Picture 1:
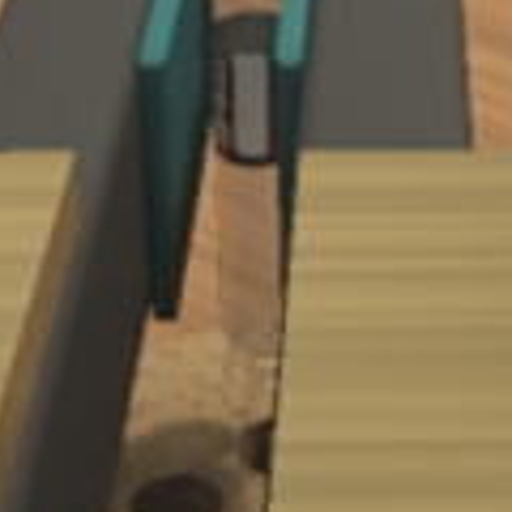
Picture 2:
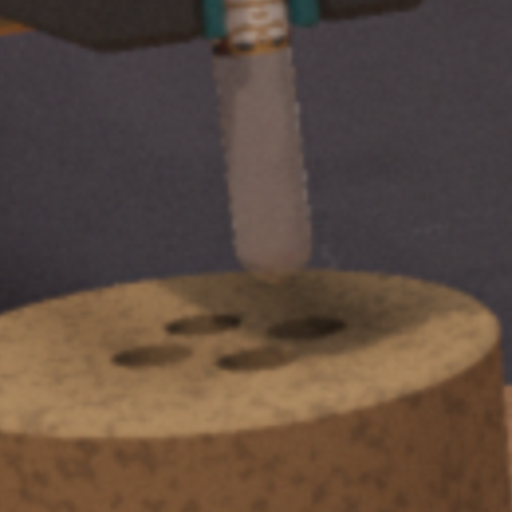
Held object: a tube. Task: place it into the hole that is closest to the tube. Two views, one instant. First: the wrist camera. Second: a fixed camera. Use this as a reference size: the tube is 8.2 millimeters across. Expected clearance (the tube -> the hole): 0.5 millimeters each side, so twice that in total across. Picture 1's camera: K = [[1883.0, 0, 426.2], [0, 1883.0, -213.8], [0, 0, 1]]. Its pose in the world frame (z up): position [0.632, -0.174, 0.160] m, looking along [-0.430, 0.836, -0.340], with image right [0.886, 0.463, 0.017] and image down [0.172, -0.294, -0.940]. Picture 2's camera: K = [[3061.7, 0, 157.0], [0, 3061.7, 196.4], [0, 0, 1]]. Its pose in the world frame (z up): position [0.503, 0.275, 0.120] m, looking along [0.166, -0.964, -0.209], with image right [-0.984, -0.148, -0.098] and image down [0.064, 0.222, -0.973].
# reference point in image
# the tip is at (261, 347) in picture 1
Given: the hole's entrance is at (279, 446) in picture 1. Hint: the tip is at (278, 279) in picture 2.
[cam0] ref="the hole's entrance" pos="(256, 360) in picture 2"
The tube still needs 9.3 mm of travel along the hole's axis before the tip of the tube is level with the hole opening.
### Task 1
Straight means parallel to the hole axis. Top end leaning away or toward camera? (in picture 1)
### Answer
toward
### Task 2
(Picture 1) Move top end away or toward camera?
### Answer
away
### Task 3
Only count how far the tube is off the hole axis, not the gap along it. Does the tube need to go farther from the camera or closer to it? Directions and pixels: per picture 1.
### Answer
Closer to the camera, by 3.7 mm.
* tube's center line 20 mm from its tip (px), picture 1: (257, 183)
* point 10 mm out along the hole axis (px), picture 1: (278, 363)
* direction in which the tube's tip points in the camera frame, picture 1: [-0.02, 0.92, 0.40]
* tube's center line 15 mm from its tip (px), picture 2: (261, 141)
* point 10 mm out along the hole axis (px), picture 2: (247, 270)
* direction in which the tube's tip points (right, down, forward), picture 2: [0.12, 0.98, 0.15]
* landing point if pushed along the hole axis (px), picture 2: (285, 363)
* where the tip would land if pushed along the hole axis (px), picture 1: (262, 422)
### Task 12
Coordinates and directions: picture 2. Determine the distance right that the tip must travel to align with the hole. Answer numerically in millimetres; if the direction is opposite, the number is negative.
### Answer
-3.1
